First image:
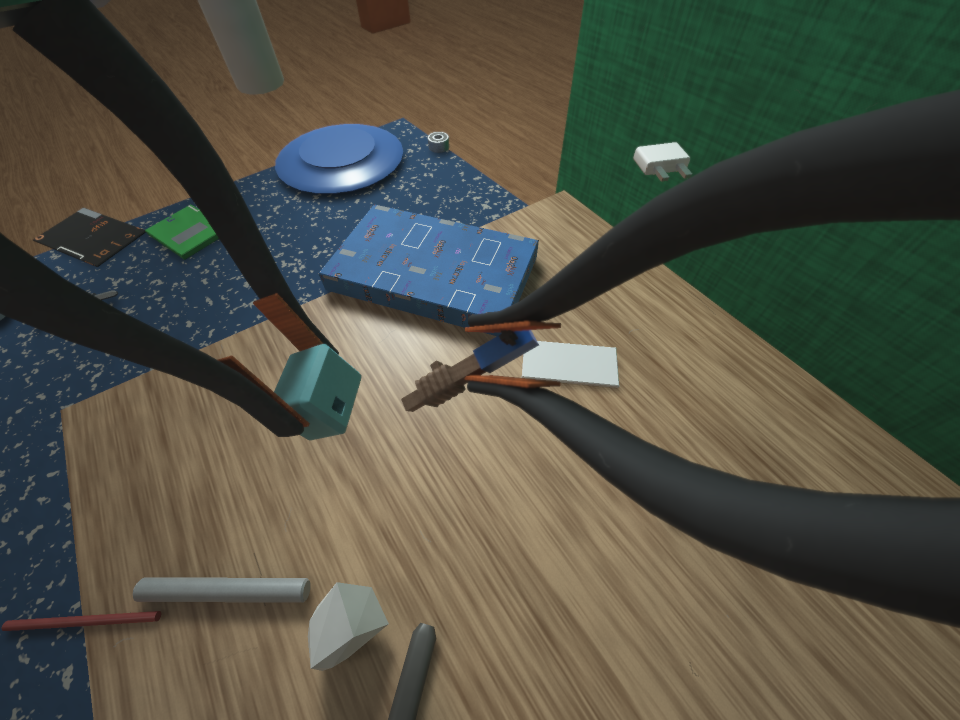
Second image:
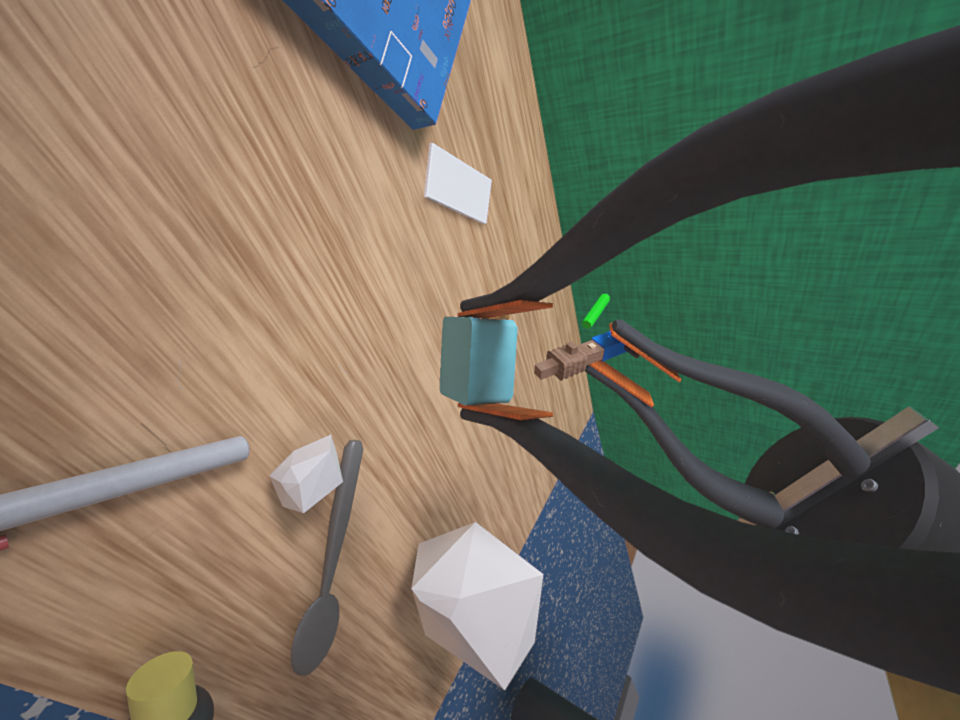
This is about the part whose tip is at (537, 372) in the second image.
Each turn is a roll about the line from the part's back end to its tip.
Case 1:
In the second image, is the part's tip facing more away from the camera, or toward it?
Toward
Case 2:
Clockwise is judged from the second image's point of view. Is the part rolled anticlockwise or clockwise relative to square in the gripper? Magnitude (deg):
Anticlockwise, 13°
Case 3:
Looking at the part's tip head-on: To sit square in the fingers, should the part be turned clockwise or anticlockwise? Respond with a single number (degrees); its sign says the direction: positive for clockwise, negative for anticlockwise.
13
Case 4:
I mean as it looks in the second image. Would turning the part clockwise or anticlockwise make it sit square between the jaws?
Clockwise
